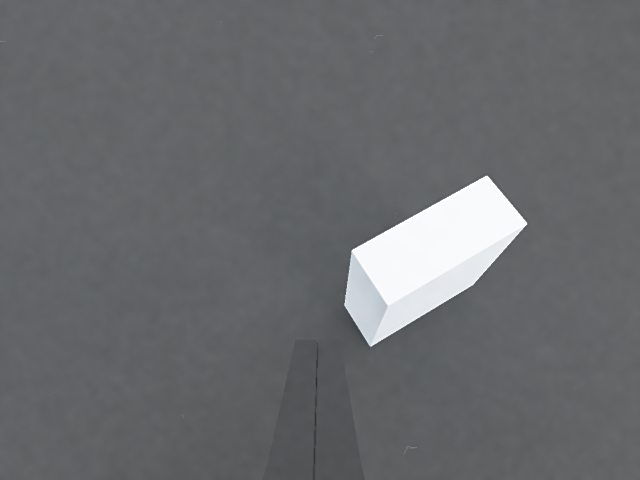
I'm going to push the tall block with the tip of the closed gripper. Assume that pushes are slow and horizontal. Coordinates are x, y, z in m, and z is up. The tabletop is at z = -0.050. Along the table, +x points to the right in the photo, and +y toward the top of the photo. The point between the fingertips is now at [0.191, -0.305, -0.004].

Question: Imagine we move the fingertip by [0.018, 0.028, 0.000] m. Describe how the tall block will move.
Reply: It slides, and turns clockwise by about 10° (seen from above).

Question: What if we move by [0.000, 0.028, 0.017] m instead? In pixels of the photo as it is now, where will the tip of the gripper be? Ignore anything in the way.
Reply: [317, 248]

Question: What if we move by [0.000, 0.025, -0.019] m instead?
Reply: [319, 295]

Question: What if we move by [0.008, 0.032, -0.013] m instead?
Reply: [339, 271]

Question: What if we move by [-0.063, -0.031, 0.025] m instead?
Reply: [50, 469]

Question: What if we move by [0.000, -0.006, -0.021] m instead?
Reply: [318, 384]

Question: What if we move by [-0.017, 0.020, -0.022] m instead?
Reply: [272, 310]
